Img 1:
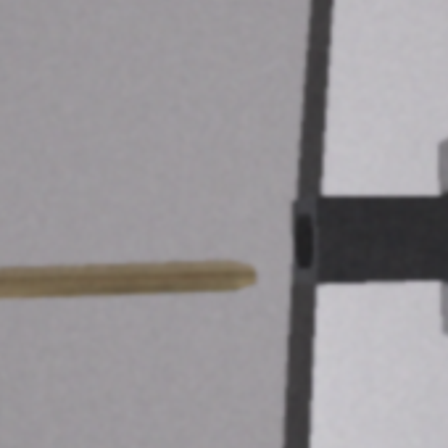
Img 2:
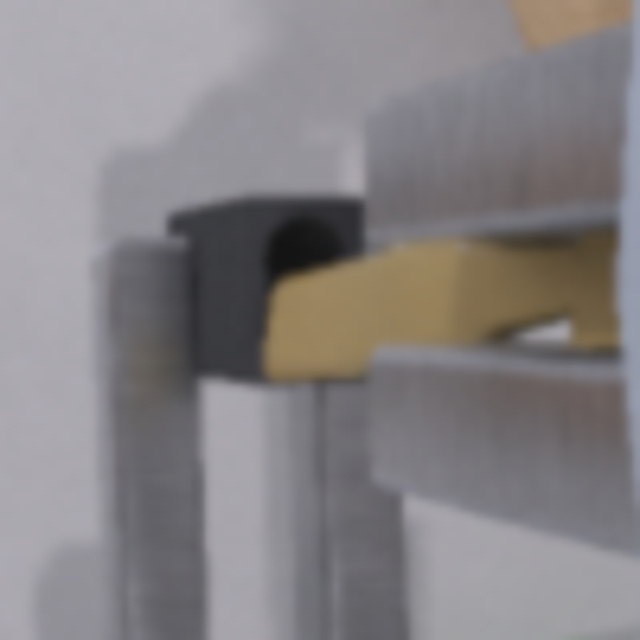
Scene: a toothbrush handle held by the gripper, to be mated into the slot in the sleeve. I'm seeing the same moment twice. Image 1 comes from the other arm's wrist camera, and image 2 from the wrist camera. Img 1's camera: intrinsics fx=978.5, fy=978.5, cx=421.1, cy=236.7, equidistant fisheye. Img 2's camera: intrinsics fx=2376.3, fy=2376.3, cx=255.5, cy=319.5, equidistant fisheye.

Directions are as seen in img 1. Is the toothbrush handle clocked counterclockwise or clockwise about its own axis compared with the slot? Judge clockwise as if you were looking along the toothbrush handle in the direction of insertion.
Clockwise

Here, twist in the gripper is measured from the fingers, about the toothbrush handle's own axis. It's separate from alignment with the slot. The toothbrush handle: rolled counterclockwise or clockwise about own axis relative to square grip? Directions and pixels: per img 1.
Clockwise

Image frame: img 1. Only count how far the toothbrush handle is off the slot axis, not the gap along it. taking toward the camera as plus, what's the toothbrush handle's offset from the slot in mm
+4.6 mm

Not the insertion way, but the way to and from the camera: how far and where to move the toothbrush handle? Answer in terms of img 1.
4.6 mm farther from the camera
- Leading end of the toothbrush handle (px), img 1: [254, 274]
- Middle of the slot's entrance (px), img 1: [303, 240]
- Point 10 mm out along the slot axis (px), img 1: [247, 241]
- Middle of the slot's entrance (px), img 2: [305, 289]
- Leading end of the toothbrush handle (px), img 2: [278, 331]
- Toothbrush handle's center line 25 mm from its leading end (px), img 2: [330, 322]
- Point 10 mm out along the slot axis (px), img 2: [326, 289]
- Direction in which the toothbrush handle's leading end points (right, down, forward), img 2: [-0.20, 0.04, 0.98]
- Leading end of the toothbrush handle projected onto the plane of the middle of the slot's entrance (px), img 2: [260, 330]
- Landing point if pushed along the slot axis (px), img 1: [309, 272]
